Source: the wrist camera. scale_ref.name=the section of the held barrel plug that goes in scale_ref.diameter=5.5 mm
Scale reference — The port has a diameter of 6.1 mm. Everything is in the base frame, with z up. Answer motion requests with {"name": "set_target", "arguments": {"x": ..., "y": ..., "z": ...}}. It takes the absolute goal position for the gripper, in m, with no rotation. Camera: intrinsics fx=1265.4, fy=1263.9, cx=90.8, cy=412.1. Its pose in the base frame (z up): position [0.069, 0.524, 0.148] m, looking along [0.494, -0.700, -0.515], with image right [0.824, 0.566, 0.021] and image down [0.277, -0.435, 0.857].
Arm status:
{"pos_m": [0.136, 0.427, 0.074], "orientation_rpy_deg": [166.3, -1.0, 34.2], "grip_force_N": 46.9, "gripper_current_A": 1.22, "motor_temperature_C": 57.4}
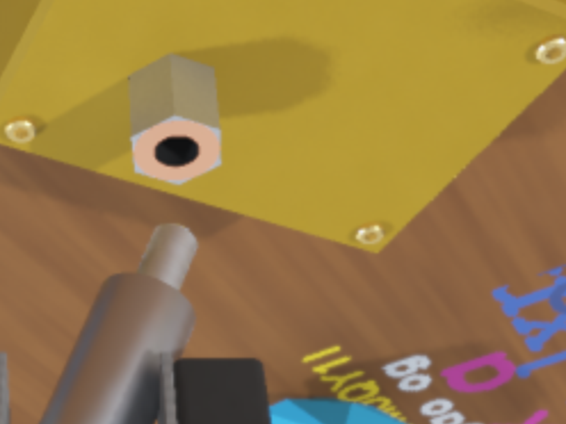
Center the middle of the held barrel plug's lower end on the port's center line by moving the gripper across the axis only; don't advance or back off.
{"name": "set_target", "arguments": {"x": 0.140, "y": 0.423, "z": 0.074}}
